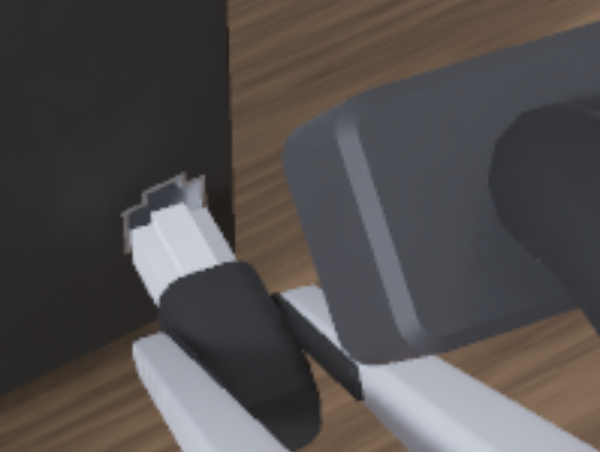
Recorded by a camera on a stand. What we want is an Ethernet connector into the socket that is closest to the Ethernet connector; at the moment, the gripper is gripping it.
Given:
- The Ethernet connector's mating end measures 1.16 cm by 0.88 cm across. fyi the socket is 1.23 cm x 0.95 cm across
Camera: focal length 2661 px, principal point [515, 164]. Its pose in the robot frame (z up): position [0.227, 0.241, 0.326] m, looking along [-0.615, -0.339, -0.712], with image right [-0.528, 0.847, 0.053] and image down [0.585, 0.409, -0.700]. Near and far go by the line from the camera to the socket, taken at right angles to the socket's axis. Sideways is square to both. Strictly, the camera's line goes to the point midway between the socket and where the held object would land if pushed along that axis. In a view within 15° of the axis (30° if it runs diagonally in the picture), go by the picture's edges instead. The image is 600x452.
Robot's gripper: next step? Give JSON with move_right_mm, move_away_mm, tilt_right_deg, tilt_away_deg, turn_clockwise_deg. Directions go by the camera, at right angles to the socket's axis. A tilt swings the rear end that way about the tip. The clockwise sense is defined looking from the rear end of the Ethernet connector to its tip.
{"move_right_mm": 1.4, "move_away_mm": 1.8, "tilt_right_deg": 8, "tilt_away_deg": 7, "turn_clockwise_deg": 0}
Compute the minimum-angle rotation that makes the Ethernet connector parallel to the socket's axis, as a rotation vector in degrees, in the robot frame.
[-3, 1, 10]
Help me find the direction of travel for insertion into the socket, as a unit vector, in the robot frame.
[-0.37, -0.93, 0.00]
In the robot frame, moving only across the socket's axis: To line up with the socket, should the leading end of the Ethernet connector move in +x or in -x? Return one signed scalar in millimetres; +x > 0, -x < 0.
-1.9
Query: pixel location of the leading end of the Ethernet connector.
[169, 233]
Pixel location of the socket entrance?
[165, 213]
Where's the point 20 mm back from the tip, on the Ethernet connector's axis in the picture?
[220, 324]
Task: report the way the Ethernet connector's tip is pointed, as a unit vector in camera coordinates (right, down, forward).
[-0.44, -0.62, 0.65]
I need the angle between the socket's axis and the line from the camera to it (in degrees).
53
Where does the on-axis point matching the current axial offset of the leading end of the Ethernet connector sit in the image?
[181, 233]
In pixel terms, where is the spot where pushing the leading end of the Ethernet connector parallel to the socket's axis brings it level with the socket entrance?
[152, 214]
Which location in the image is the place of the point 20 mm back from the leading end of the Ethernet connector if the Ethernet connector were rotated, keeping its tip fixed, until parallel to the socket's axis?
[243, 319]
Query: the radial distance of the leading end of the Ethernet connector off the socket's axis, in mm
2.3
